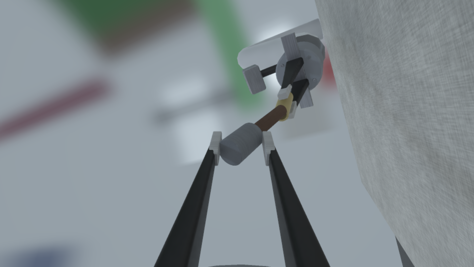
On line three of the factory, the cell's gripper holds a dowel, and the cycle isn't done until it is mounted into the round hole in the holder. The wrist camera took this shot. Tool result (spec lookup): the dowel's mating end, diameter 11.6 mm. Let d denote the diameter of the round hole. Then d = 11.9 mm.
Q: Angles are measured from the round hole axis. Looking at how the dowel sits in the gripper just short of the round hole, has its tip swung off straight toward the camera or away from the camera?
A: Its tip has swung 3° away from the camera.

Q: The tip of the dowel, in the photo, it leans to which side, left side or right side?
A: right

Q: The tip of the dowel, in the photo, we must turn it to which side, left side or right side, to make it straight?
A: left

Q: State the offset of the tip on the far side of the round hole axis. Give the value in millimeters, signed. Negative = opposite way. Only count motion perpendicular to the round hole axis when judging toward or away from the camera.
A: -5.7

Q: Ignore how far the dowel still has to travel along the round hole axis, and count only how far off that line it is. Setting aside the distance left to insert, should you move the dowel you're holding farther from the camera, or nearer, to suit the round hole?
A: Farther

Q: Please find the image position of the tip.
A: (281, 110)

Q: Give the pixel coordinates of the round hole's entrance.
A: (280, 114)

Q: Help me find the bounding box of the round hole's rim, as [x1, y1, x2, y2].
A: [274, 109, 286, 119]

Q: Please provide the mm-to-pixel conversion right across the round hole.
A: 1.0

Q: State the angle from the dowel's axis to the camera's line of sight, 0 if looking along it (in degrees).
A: 30

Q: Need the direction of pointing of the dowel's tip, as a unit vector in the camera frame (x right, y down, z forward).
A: [0.55, -0.40, 0.73]

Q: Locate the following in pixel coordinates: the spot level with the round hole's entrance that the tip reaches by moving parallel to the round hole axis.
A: (281, 109)
